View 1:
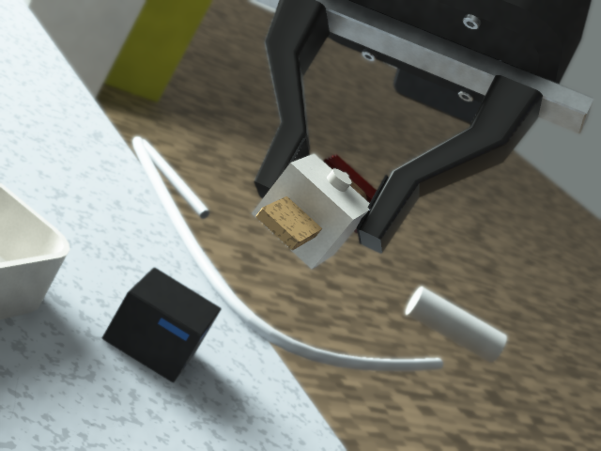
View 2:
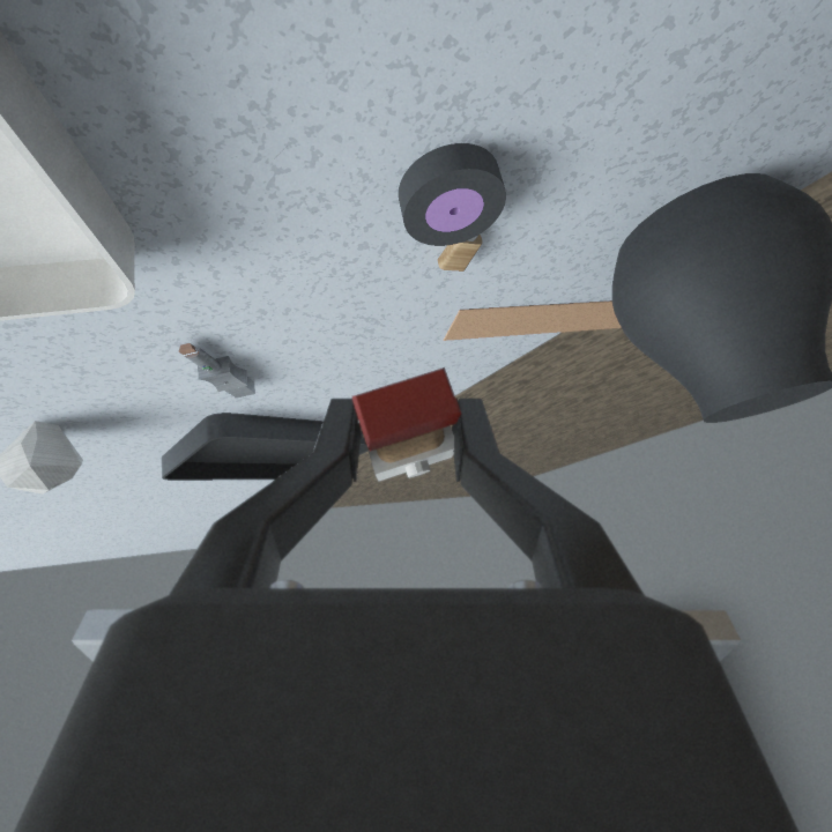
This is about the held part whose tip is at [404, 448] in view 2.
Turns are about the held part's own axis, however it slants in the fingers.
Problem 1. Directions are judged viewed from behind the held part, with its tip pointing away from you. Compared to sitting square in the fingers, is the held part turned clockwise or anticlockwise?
Anticlockwise
